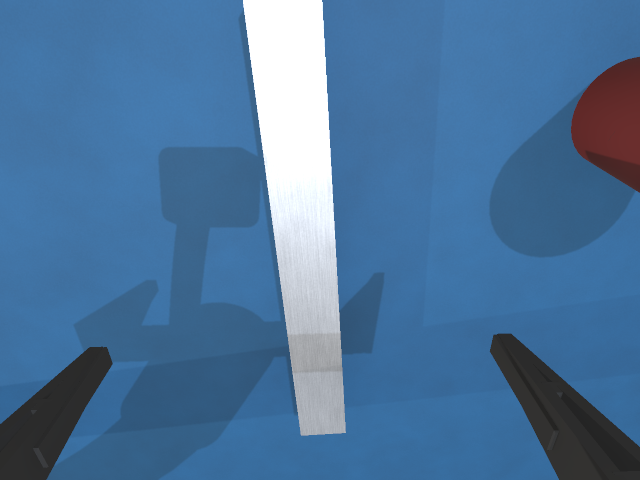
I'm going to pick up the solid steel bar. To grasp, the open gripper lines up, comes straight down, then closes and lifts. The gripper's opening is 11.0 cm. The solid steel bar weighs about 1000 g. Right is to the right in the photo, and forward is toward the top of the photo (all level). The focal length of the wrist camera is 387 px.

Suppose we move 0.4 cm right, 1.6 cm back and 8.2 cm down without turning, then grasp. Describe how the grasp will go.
It's held firmly, and lifts cleanly.

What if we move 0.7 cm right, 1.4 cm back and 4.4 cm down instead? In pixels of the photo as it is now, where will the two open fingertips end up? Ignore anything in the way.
[186, 302] and [456, 294]

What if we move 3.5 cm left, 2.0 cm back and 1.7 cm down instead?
[46, 363] and [360, 353]
